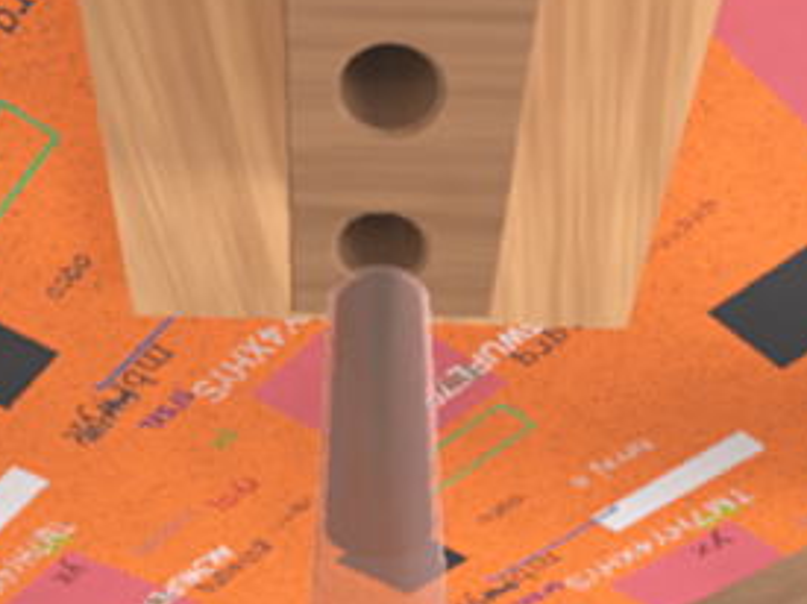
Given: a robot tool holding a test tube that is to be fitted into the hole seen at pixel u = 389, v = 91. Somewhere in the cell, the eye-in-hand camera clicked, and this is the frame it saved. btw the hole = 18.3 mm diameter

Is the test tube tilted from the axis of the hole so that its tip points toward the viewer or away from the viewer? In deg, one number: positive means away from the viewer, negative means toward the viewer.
0.0
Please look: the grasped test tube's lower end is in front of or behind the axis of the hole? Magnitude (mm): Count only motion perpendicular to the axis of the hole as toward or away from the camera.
Behind, 19 mm
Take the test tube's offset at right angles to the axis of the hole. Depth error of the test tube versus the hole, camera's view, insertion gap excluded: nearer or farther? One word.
farther
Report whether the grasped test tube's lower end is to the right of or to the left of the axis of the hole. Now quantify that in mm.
Left, 2 mm
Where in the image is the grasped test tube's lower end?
[378, 298]
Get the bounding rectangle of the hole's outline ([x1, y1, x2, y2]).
[338, 46, 439, 133]
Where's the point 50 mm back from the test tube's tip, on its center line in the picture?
[378, 570]
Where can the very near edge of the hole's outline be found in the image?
[388, 46]
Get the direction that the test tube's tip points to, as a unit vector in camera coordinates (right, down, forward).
[0.00, -0.64, 0.77]
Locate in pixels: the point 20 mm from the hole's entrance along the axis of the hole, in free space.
[390, 154]
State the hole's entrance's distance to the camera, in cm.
17.4 cm
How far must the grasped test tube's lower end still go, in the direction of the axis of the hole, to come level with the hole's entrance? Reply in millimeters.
34 mm
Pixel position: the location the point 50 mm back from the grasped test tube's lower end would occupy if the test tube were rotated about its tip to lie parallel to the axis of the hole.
[378, 570]
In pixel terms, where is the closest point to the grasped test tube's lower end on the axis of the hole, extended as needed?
[391, 206]
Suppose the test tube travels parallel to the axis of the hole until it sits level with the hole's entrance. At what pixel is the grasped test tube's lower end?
[378, 178]
